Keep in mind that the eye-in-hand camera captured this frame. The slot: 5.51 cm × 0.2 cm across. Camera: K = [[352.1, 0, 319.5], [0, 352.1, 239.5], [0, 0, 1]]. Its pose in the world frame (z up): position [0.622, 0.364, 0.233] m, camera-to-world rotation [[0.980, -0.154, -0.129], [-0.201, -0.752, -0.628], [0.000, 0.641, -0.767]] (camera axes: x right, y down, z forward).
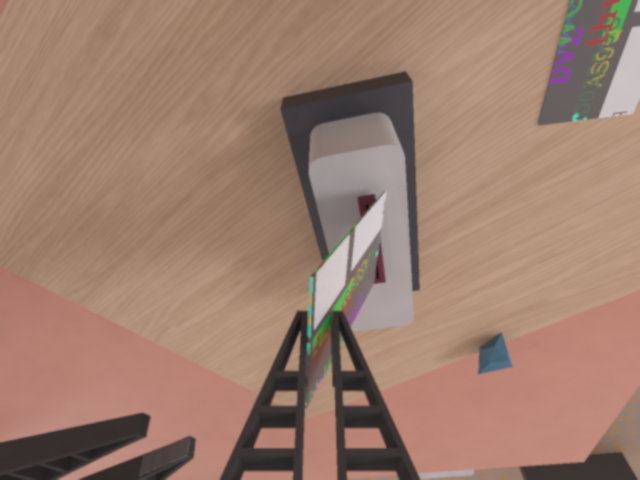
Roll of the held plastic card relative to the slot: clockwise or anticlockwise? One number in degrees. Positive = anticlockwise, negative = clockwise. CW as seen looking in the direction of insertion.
-12

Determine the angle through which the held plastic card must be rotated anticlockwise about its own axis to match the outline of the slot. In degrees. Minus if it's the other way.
+12

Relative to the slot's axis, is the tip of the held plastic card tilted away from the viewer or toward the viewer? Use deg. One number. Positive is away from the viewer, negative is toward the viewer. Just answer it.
+19

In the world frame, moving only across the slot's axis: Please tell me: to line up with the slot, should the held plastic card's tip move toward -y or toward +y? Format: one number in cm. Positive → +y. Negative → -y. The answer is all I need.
-1.0

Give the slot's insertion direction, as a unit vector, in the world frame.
[0.00, 0.00, -1.00]

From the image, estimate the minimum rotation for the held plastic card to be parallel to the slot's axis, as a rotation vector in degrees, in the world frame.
[18, 20, 0]

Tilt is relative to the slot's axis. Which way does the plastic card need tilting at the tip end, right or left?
Left

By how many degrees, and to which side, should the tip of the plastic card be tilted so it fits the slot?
19° to the left

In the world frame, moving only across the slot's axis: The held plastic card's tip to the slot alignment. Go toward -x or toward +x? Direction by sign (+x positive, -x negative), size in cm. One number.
-0.3

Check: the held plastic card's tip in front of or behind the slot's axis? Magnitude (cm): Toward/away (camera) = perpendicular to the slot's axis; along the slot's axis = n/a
In front, 0.9 cm

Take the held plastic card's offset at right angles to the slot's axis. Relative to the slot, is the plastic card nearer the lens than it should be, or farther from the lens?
Nearer

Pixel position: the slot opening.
(373, 245)

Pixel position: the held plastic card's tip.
(378, 240)

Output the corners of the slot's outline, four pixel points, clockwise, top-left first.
(365, 206), (369, 205), (379, 279), (376, 279)

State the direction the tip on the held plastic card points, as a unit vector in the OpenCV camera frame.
[0.40, -0.40, 0.83]

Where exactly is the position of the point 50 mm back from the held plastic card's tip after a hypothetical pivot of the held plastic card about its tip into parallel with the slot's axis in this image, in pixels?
(394, 319)

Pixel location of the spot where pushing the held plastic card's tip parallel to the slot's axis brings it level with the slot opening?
(377, 231)

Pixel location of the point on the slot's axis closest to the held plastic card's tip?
(374, 254)
